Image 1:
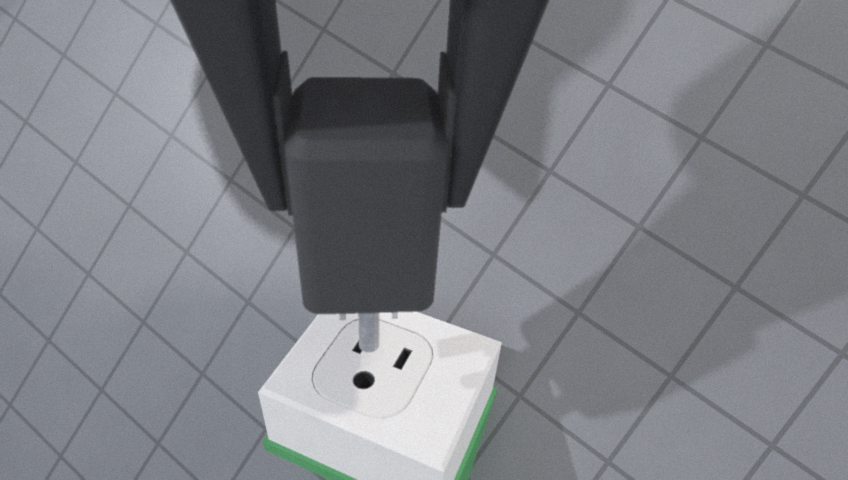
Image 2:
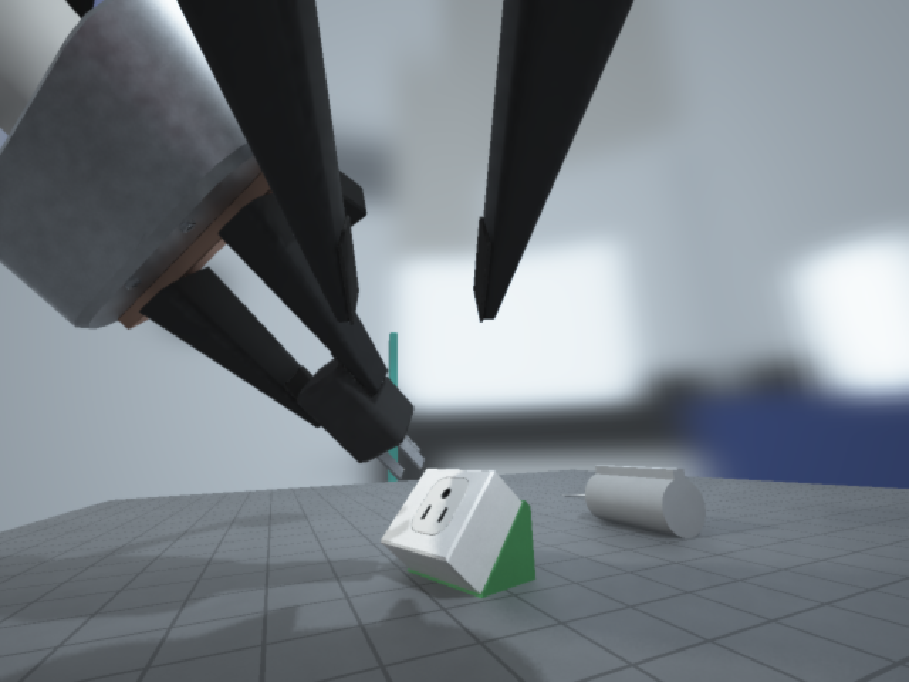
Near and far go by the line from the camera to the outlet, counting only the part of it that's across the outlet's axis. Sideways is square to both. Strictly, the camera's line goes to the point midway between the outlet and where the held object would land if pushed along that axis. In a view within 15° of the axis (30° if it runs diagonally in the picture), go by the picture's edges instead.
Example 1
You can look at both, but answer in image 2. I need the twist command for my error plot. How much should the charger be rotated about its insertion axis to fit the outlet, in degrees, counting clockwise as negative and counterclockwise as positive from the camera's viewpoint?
-28.4°
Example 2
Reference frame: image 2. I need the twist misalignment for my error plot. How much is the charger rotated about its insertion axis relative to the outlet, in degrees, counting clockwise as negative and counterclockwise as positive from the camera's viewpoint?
28.4°
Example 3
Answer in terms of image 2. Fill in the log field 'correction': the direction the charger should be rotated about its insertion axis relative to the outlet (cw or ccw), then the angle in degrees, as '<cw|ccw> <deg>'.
cw 28.4
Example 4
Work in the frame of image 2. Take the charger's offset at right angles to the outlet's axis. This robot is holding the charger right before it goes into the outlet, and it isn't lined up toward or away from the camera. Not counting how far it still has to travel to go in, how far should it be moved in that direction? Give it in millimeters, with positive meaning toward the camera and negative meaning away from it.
+4.2 mm
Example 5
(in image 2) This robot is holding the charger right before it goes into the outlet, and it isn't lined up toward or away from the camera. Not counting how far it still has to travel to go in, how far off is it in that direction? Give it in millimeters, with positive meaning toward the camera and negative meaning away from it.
-4.2 mm
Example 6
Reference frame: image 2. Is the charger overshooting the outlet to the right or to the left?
right
